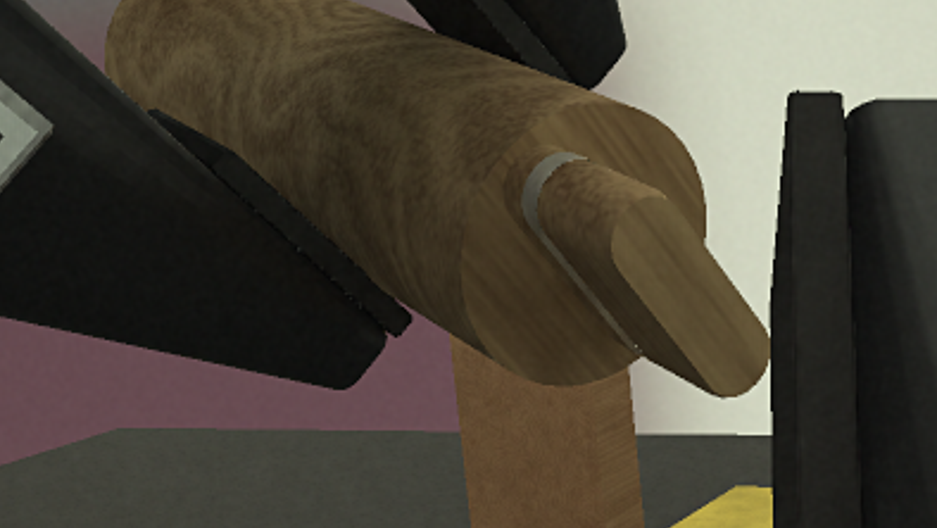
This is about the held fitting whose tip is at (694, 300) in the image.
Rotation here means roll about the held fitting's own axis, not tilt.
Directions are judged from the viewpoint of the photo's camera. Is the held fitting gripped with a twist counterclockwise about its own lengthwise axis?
No

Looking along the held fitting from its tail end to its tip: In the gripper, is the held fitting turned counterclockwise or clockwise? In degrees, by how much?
Counterclockwise, 4°
